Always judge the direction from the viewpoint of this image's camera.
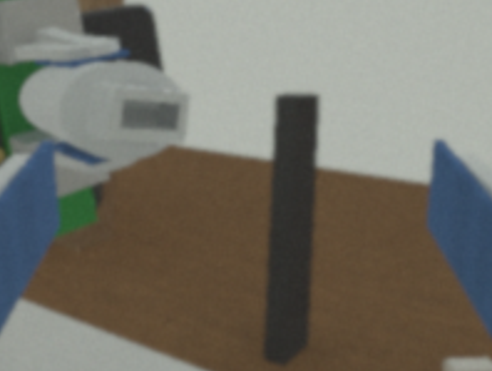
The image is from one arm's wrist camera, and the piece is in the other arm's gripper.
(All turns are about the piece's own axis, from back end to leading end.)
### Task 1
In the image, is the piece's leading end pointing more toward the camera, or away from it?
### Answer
toward
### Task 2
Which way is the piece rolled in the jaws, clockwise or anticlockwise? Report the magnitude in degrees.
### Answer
clockwise, 18°
